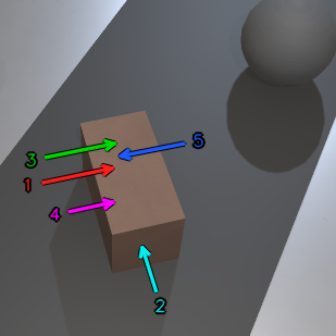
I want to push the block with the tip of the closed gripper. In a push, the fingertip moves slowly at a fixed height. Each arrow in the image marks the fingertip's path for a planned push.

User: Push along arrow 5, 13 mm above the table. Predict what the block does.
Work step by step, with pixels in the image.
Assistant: The push goes from (183, 143) to (120, 156).
In the image, it goes mostly left.
The center of mass is at (129, 190). Projected to the push's height, it's at (128, 199).
The push's line passes above the center of mass.
Pushing left, above the center of mass, turns it counterclockwise.
Answer: It slides, and turns counterclockwise by about 35° (seen from above).
